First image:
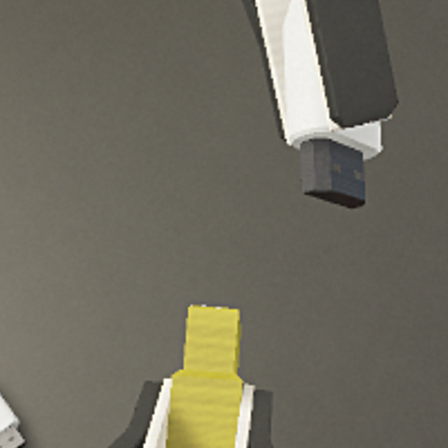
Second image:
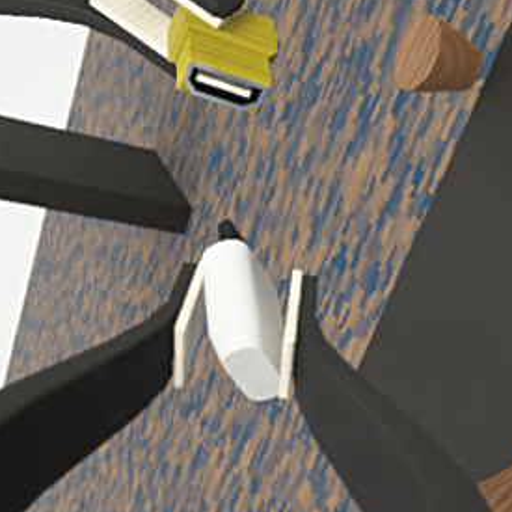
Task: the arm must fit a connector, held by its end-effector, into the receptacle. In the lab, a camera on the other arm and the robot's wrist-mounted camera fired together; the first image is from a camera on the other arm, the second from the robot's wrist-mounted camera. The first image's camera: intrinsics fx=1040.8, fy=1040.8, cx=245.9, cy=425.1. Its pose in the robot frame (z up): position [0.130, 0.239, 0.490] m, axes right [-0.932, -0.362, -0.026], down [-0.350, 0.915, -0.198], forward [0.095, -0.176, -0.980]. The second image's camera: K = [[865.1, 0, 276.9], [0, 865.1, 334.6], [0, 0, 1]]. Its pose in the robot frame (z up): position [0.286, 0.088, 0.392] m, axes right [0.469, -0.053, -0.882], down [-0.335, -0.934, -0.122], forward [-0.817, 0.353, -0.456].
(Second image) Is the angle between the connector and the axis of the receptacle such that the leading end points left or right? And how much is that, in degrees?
Left, 3°
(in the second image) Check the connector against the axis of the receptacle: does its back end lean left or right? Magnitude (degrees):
Right, 3°
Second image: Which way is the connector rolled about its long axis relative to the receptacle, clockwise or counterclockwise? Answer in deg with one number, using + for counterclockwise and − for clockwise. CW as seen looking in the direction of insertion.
-41
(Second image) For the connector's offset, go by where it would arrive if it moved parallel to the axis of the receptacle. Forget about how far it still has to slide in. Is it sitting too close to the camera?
No
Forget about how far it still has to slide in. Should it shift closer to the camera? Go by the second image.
Yes
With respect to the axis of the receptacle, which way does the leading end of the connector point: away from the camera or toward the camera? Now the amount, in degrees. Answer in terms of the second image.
Away, 6°
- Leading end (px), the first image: [338, 199]
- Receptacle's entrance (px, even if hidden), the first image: [216, 316]
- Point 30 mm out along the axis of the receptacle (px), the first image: [231, 135]
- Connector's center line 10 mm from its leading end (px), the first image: [335, 142]
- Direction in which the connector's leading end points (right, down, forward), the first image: [0.04, 1.00, -0.08]
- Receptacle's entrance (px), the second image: [224, 88]
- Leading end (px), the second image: [235, 246]
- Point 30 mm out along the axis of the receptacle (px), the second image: [229, 190]
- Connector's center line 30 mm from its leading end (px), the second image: [251, 353]
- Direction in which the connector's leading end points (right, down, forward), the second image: [-0.13, -0.70, 0.70]
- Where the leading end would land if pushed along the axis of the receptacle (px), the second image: [231, 168]
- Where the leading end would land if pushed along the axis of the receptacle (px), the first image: [328, 334]
